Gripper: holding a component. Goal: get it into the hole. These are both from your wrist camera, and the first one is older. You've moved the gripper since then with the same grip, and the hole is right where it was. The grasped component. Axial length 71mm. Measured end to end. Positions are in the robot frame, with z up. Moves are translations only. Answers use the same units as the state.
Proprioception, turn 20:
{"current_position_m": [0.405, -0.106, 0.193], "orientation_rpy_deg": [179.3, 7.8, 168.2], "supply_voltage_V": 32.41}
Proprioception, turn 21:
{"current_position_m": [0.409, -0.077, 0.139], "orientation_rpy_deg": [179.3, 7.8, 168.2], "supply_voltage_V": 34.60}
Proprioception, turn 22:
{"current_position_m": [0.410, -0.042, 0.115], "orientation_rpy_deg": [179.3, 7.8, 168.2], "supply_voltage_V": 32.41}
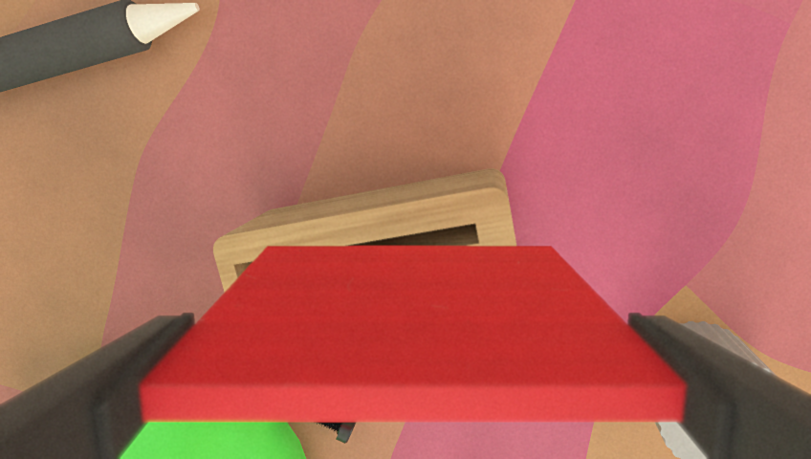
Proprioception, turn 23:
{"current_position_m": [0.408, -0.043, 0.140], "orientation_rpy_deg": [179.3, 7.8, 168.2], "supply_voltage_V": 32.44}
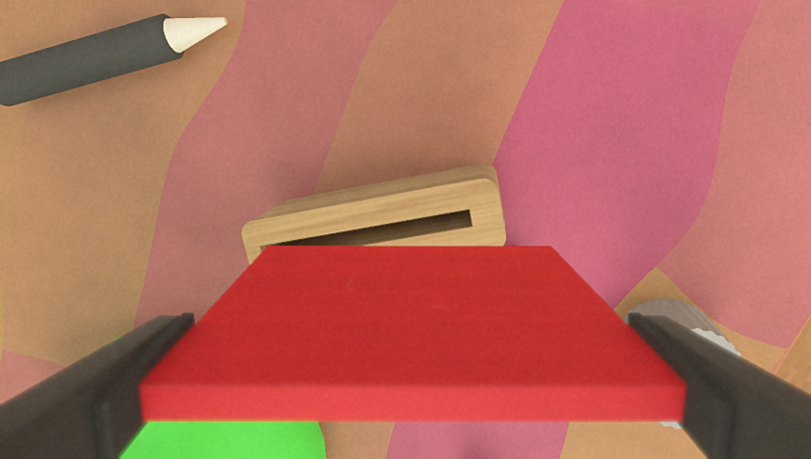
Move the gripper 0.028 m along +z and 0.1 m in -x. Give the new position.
[0.308, -0.043, 0.168]
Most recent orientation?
[179.3, 7.8, 168.2]
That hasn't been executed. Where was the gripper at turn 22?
[0.410, -0.042, 0.115]
